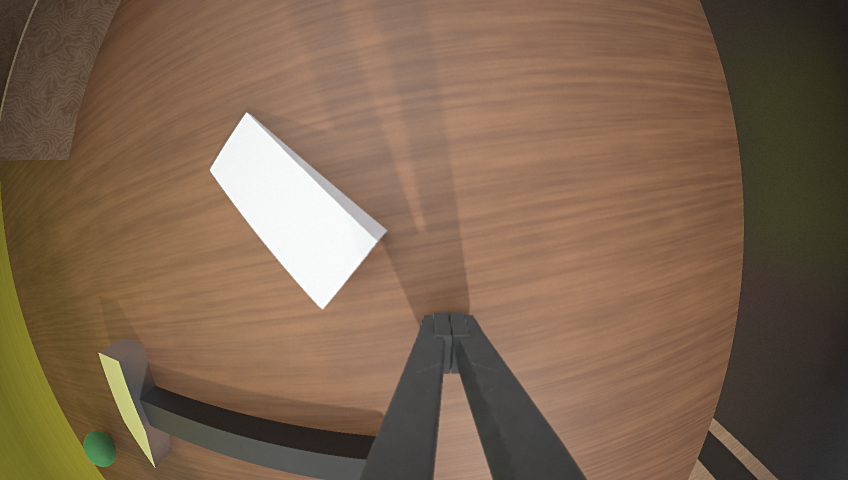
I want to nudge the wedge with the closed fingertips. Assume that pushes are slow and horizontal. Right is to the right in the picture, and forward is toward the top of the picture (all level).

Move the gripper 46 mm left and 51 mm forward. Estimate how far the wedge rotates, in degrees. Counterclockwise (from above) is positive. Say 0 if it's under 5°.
9

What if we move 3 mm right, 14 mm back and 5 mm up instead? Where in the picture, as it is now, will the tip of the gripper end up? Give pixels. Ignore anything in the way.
(453, 360)
